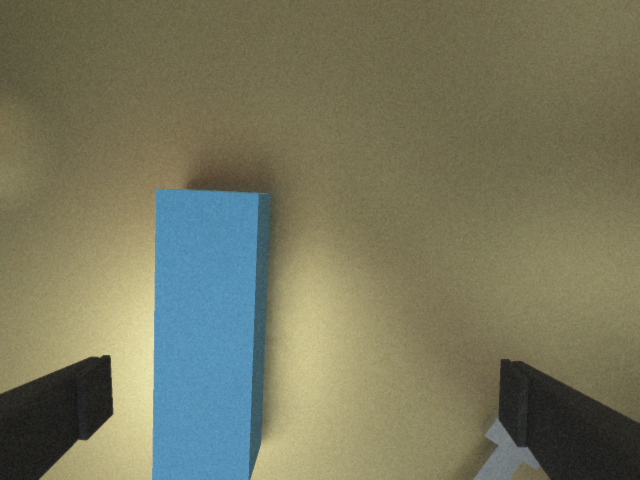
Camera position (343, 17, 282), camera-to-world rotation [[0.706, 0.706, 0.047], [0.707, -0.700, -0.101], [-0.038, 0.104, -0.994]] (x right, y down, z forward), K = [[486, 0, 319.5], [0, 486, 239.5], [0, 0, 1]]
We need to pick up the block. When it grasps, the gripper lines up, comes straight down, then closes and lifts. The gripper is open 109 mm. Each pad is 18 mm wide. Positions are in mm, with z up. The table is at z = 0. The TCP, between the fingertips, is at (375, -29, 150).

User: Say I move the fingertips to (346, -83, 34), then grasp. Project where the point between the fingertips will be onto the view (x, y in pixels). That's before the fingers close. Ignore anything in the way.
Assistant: (207, 327)

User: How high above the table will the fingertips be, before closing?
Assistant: 34 mm

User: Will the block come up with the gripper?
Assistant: Yes.

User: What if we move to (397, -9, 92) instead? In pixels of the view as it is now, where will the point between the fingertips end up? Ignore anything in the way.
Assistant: (387, 332)

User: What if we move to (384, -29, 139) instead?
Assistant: (325, 391)
